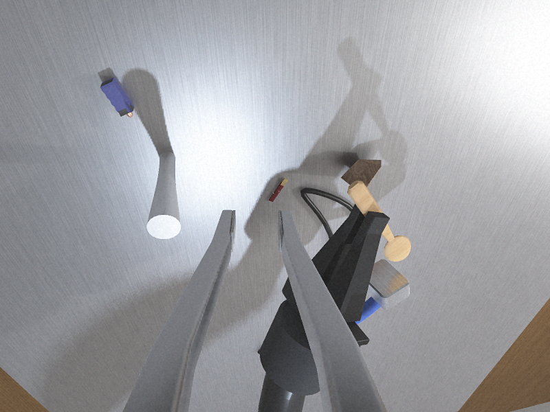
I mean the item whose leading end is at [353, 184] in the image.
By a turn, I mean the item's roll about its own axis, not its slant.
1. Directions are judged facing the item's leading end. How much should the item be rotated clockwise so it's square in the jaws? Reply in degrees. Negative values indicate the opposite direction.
-7.1
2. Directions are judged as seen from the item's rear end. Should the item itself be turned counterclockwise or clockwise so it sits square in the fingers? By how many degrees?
clockwise, 7.1°
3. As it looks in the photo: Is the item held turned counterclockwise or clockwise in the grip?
clockwise
